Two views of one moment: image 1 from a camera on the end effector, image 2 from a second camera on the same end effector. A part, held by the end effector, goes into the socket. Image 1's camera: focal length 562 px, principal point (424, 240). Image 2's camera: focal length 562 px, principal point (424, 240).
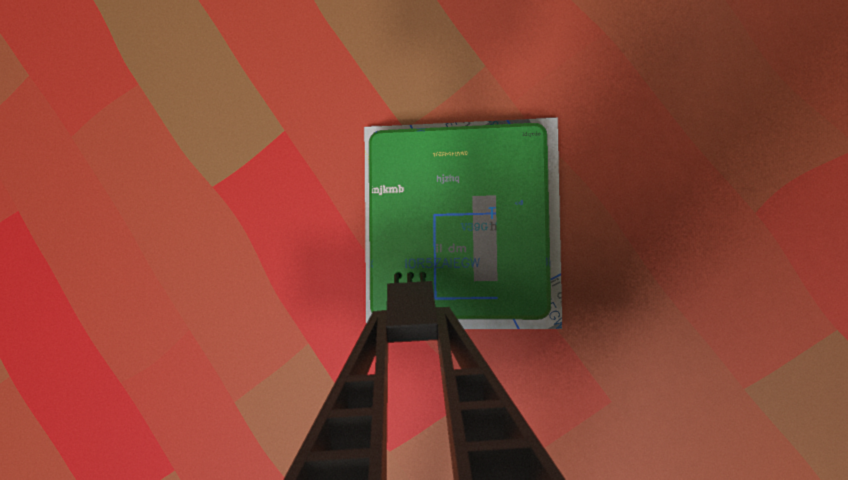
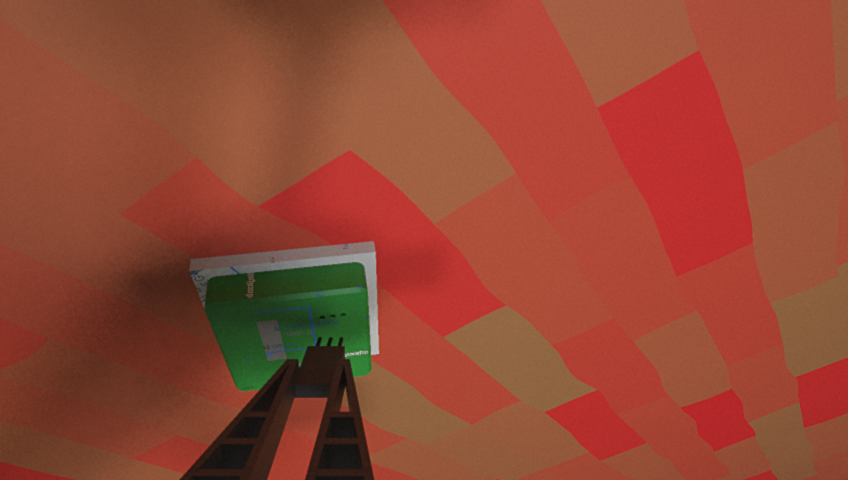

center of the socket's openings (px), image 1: (410, 275)
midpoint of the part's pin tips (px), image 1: (409, 274)
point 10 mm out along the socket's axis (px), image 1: (404, 276)
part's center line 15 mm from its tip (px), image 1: (410, 303)
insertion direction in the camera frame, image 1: [0.15, 0.04, 0.99]
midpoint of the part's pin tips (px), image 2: (330, 338)
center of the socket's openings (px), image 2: (332, 316)
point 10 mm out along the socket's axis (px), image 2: (334, 341)
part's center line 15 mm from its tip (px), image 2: (323, 364)
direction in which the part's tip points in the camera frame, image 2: [0.00, -0.35, 0.94]
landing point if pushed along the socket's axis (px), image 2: (329, 317)
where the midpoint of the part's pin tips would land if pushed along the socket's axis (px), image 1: (414, 274)
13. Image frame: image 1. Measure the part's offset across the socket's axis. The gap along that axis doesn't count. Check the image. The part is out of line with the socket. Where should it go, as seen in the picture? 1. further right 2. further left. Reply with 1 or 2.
2
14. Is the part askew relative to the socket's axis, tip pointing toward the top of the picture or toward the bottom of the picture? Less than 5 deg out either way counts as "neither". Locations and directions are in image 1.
up
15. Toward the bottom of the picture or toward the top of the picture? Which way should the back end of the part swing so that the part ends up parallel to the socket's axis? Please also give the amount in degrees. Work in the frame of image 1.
26 deg up
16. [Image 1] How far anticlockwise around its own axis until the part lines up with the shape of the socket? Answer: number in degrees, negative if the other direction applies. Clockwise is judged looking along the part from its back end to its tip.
0
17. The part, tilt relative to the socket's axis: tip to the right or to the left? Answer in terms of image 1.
left
